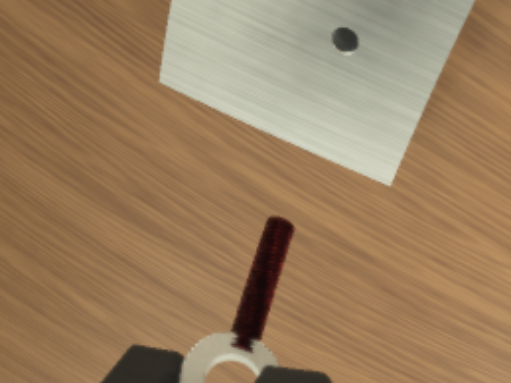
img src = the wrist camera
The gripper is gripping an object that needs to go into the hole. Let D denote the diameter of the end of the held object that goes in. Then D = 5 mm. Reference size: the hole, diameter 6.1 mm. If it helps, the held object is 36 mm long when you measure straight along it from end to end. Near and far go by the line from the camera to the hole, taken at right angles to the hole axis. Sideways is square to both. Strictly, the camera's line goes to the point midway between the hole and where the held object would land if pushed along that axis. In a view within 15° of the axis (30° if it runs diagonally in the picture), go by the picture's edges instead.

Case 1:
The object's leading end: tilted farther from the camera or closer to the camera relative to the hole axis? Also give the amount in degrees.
11° closer

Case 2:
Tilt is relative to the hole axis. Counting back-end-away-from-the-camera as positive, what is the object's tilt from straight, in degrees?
11 degrees

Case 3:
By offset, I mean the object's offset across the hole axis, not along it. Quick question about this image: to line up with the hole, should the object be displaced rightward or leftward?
It should be displaced leftward.

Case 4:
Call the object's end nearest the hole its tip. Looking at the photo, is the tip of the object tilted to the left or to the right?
To the left.
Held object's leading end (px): (281, 224)
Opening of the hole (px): (344, 40)
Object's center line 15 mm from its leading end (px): (254, 306)
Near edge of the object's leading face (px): (284, 217)
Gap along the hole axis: 52.0 mm
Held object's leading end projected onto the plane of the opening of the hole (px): (368, 53)
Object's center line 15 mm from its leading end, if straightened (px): (249, 294)
